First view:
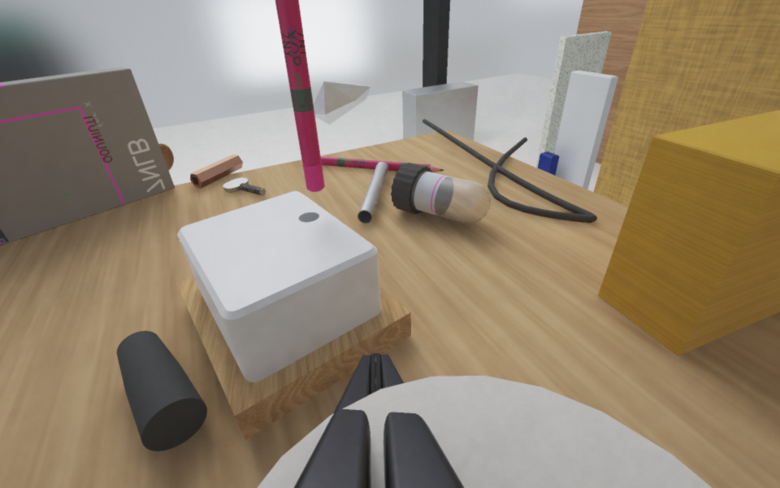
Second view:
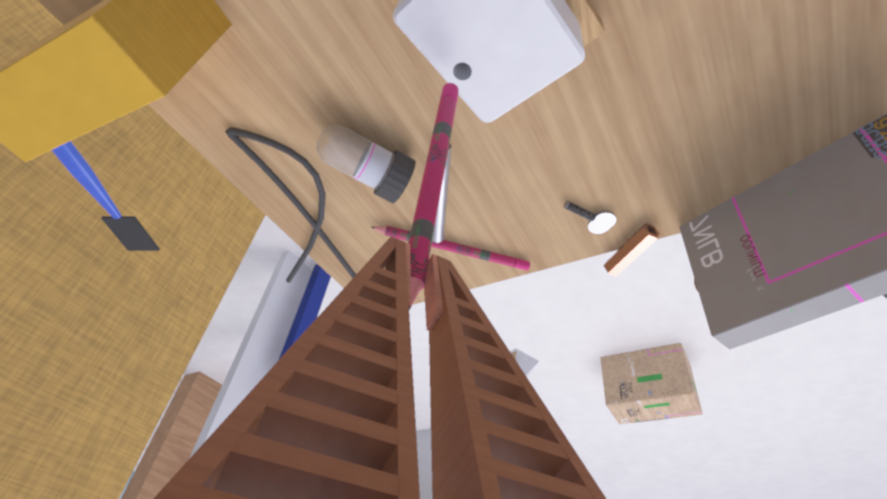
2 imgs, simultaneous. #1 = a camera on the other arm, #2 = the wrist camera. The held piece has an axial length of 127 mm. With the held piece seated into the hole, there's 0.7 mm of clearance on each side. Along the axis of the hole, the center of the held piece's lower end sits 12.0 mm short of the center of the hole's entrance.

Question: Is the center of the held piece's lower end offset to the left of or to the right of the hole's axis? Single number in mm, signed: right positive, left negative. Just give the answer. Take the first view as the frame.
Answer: 5
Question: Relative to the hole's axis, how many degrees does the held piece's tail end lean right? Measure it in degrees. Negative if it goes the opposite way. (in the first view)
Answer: 0
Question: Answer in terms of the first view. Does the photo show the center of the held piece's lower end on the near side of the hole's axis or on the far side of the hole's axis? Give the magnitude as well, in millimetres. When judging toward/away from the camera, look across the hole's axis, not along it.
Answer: Far side, 1 mm
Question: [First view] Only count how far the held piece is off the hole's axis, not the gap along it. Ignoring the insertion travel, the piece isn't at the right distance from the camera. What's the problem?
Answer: It's too far from the camera.
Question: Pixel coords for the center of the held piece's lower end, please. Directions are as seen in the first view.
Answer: [316, 189]
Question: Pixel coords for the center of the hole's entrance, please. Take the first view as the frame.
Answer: [308, 217]
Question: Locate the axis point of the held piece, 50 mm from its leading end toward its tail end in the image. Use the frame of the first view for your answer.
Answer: [296, 59]
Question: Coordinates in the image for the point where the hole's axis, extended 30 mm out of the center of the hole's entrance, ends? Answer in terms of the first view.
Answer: [297, 150]
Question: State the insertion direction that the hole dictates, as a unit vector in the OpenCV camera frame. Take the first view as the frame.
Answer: [0.05, 0.84, 0.53]
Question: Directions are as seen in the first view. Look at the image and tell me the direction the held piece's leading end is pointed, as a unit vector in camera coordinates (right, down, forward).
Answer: [0.05, 0.84, 0.53]
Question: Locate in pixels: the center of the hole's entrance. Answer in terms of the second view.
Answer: [462, 71]
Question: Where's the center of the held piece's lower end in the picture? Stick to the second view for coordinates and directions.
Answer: [450, 89]
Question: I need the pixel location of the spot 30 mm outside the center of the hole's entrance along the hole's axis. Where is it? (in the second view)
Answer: [456, 105]
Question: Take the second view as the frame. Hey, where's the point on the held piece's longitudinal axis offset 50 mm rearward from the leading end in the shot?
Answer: [437, 154]
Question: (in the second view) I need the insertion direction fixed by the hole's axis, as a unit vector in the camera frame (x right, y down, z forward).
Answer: [0.11, -0.73, 0.68]
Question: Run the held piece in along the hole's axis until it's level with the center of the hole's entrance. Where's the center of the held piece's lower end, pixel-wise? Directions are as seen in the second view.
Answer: [453, 76]
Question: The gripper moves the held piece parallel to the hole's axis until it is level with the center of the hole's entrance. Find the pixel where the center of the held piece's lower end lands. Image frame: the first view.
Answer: [319, 214]
